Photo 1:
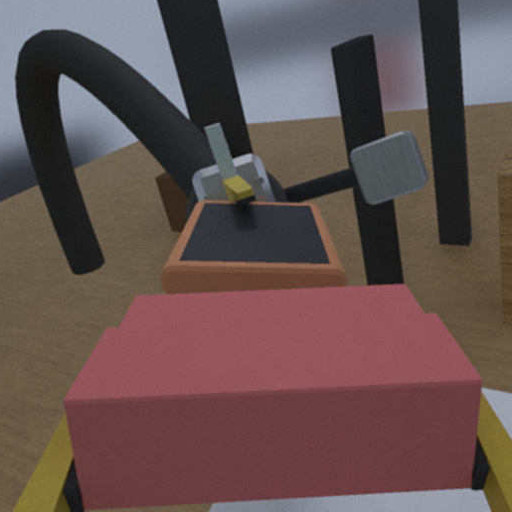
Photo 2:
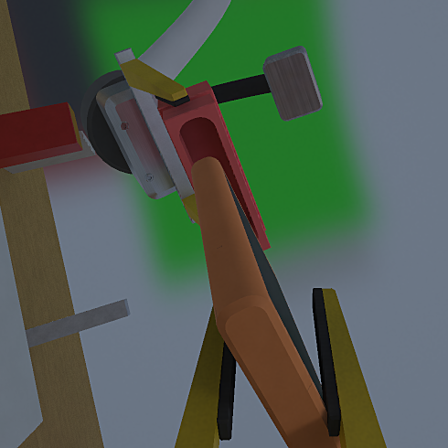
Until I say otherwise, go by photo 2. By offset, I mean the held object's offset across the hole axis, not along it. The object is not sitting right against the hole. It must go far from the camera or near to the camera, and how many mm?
Near to the camera, by 5.0 mm.
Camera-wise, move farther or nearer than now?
Nearer
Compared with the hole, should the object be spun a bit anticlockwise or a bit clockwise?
clockwise
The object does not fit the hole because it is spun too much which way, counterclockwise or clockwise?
counterclockwise
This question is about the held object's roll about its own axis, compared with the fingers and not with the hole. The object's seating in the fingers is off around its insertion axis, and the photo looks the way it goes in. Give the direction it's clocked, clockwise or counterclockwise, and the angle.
counterclockwise, 20.9°
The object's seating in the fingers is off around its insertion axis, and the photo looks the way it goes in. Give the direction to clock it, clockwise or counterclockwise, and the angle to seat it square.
clockwise, 20.9°
